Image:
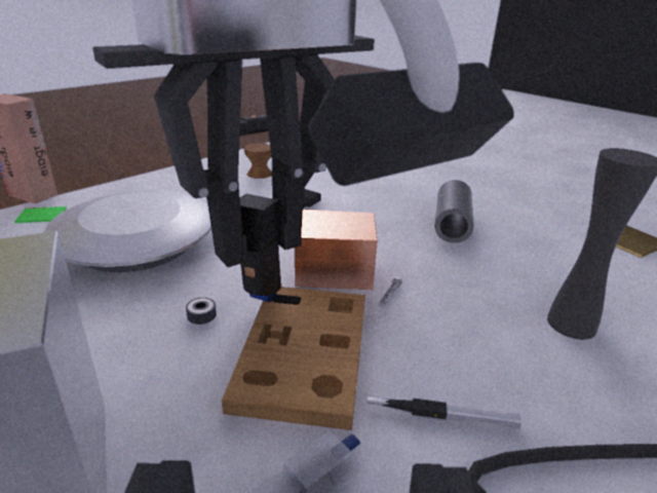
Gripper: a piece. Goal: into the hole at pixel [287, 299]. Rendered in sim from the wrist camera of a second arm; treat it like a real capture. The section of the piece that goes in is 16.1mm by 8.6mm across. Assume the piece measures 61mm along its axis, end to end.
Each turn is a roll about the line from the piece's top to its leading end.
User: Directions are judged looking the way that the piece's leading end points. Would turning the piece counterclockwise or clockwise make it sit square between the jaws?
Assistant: clockwise
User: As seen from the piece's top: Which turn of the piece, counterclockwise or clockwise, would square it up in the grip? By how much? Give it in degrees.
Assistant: clockwise, 28.6°
